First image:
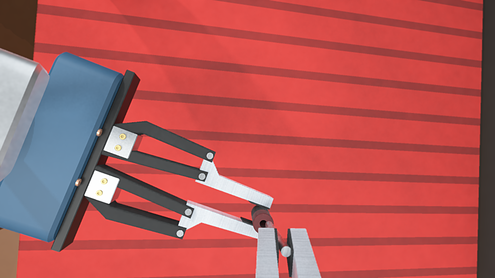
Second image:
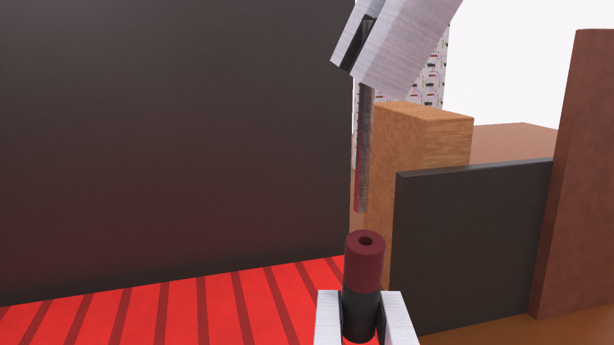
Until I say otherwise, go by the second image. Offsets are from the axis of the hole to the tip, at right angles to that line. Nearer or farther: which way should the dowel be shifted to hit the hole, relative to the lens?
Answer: Nearer
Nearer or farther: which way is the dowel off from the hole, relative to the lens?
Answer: Farther
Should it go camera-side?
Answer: Yes.
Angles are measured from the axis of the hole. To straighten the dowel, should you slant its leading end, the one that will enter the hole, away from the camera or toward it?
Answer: away
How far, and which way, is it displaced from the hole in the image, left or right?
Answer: 2.6 mm left
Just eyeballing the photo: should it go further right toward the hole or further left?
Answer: It should go further right.
